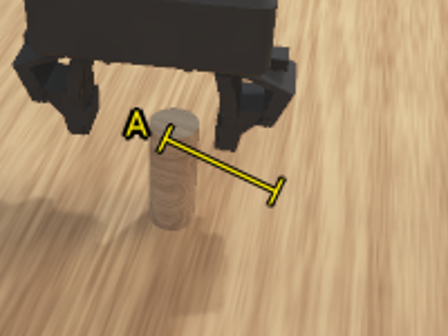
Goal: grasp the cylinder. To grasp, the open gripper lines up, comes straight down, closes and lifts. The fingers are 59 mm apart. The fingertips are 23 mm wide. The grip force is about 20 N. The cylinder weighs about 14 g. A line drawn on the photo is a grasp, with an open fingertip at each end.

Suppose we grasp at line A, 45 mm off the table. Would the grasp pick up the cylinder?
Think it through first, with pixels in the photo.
Open fingertips: [165, 138] and [276, 191]
Way in: a finger hits the cylinder at [150, 128].
Answer: No
